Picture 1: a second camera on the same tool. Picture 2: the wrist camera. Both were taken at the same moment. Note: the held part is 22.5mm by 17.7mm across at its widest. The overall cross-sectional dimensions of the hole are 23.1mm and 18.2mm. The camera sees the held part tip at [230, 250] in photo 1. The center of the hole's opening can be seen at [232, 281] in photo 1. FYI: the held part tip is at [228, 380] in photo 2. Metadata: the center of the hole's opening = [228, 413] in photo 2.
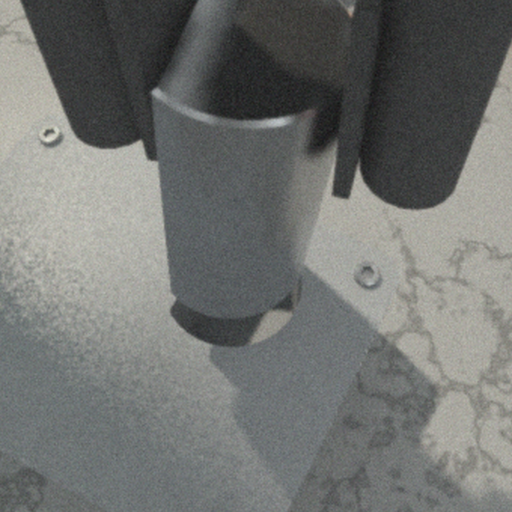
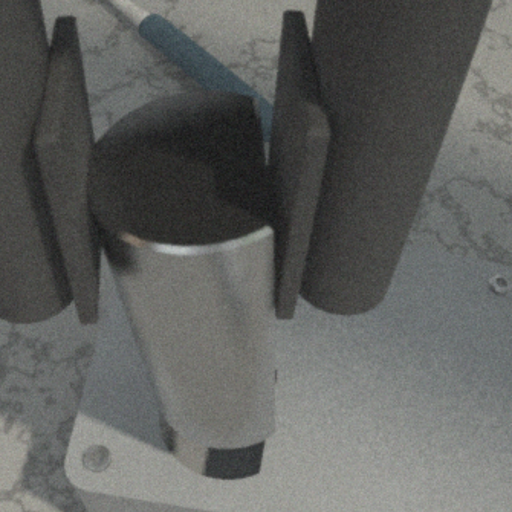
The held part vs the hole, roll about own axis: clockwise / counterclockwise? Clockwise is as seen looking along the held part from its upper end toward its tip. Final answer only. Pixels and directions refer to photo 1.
counterclockwise
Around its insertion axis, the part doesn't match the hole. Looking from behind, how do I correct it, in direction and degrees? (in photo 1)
Clockwise by 12.5°
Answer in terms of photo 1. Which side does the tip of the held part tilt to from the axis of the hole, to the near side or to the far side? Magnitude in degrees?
far side, 0.8°
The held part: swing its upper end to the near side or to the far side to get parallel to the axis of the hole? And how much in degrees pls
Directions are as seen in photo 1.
far side, 0.8°
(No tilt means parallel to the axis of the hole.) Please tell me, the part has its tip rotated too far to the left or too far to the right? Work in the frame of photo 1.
Too far to the left.
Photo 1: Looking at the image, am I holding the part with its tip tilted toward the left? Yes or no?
Yes
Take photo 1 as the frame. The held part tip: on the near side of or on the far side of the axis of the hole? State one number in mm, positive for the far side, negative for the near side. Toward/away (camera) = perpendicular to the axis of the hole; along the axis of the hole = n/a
-0.2
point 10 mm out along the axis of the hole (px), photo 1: [231, 253]
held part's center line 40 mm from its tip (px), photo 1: [243, 78]
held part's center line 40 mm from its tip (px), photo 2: [204, 205]
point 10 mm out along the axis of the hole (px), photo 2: [227, 385]
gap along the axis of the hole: 11.3 mm
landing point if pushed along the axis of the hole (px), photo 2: [229, 412]
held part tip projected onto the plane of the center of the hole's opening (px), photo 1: [231, 282]
